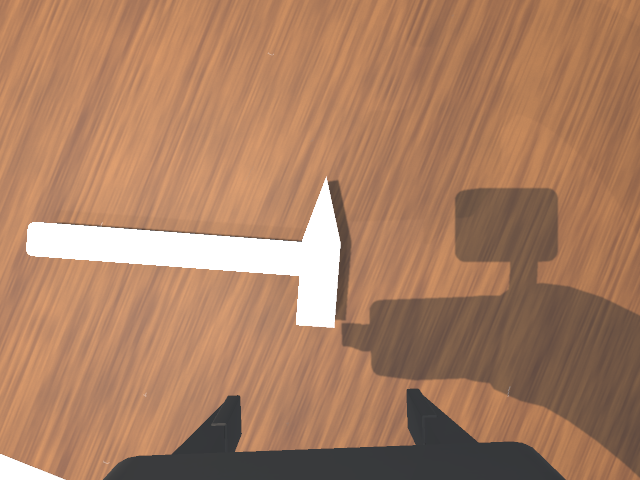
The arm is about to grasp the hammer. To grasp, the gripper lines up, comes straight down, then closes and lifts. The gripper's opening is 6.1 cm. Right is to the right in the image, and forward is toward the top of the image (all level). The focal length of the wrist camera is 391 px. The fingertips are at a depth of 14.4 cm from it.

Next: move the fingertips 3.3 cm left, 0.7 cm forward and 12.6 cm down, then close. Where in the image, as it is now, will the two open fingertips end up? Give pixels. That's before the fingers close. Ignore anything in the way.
[228, 321] and [317, 318]

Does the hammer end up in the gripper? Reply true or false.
false

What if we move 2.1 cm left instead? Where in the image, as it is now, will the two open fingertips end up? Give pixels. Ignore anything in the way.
[185, 414] and [350, 408]

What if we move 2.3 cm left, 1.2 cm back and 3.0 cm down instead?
[203, 412] and [340, 406]
